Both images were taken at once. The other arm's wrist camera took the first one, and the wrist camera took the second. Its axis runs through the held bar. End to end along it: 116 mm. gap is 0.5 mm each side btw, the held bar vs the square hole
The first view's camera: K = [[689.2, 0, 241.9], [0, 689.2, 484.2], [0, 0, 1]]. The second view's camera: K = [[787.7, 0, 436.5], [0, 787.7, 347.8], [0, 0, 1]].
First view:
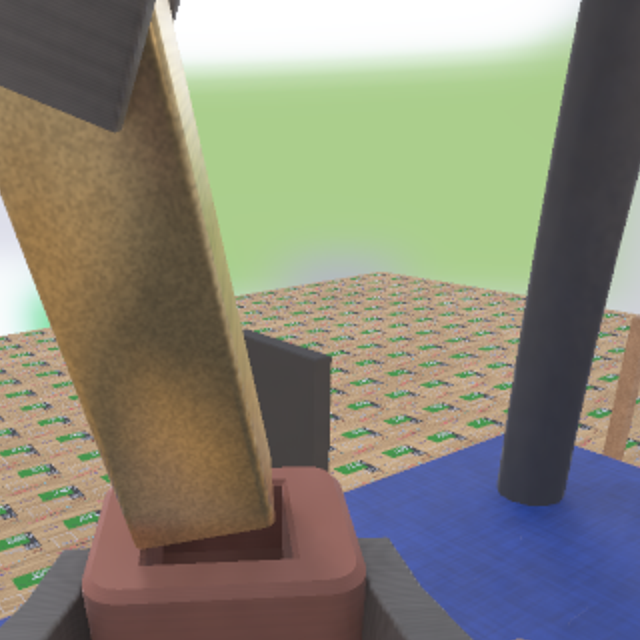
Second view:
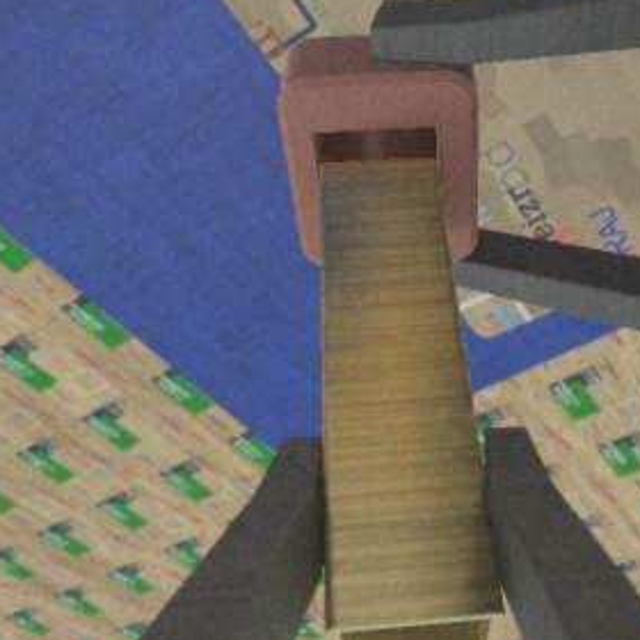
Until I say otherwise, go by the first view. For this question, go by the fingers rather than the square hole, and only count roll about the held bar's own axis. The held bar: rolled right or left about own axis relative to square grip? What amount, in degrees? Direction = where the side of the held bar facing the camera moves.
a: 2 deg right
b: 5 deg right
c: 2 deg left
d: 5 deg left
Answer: c
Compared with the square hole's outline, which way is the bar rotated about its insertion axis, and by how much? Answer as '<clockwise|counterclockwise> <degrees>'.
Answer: clockwise 2
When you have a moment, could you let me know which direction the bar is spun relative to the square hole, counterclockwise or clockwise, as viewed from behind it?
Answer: Clockwise
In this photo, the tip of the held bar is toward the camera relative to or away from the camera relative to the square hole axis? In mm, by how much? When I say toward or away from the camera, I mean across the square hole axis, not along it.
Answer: away, 0.4 mm
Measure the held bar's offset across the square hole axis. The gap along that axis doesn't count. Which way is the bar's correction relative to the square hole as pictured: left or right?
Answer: Right
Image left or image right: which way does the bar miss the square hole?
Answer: Image left
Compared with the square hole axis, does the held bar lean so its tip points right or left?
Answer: right
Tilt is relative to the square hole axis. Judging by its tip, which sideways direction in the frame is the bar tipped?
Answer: Right
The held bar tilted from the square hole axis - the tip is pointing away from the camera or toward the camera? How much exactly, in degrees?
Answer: away, 3 deg
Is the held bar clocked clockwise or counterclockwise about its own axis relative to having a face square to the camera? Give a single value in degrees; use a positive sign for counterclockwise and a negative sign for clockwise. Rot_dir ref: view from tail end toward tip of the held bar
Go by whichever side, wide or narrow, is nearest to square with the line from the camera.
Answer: -11
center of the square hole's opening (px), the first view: (219, 518)
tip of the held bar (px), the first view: (206, 496)
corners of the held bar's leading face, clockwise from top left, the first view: (149, 472), (270, 450), (275, 526), (133, 550)
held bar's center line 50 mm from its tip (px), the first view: (141, 278)
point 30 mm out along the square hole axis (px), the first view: (211, 395)
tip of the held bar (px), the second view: (381, 204)
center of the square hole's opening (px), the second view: (381, 185)
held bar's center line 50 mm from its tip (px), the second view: (393, 354)
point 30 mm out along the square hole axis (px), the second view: (379, 250)
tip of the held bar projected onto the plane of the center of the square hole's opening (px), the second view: (381, 193)
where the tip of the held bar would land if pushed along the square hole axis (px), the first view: (208, 518)
